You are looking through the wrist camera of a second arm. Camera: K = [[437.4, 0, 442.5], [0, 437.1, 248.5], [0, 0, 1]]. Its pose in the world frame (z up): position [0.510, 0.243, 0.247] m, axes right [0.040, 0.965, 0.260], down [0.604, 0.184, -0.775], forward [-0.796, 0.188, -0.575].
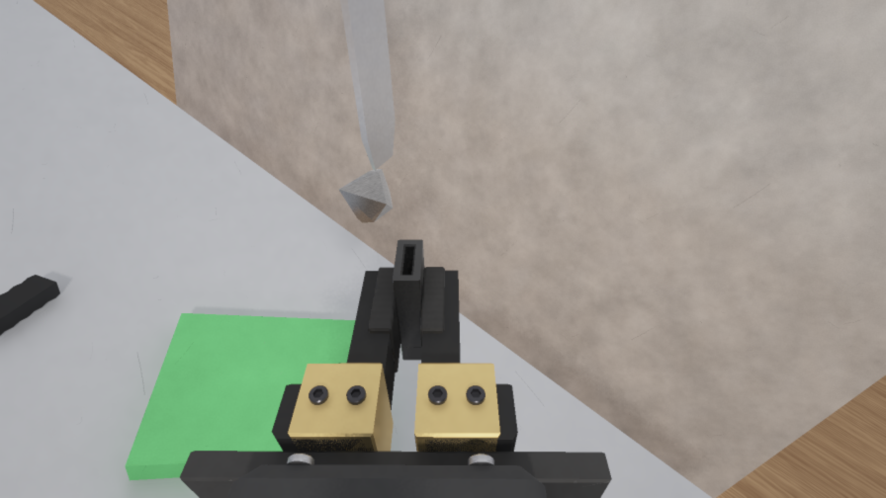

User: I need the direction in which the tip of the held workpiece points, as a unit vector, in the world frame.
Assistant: [-0.06, 0.28, -0.96]

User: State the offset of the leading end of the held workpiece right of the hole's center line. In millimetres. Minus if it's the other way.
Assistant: -3.7

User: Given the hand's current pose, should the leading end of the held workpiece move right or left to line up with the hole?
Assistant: Right

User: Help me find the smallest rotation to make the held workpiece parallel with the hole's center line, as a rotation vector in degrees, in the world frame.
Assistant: [0, 0, 0]

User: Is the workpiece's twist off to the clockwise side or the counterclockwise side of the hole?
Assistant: clockwise

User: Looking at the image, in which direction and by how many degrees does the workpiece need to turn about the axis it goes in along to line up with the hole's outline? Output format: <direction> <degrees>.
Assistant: counterclockwise 26

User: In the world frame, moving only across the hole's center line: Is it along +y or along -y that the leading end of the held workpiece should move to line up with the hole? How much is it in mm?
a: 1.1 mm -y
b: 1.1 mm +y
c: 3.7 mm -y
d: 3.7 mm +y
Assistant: d

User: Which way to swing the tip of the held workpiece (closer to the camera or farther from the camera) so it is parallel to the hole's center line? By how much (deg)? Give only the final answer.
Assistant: 0°

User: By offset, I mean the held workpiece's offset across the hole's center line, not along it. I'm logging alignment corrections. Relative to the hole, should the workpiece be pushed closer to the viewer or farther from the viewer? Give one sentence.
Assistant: It should be pushed closer to the viewer.

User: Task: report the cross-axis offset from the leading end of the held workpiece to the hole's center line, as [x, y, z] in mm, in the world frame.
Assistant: [0.5, 3.7, 1.0]

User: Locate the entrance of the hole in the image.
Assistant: (408, 259)

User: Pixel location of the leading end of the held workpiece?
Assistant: (382, 162)

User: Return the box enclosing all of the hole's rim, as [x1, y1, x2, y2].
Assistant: [402, 245, 414, 274]

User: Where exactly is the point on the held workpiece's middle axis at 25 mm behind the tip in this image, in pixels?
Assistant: (368, 46)

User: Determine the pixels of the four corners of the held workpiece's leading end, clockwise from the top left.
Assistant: (372, 169), (389, 155), (392, 155), (375, 170)

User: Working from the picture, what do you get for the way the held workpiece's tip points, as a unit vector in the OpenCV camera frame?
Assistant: [0.02, 0.76, 0.66]

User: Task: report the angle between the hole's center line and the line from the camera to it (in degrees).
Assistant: 48°

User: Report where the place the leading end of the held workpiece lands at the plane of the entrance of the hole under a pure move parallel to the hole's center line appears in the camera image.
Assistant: (394, 258)

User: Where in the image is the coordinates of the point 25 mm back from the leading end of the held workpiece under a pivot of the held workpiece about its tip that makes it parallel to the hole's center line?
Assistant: (369, 46)
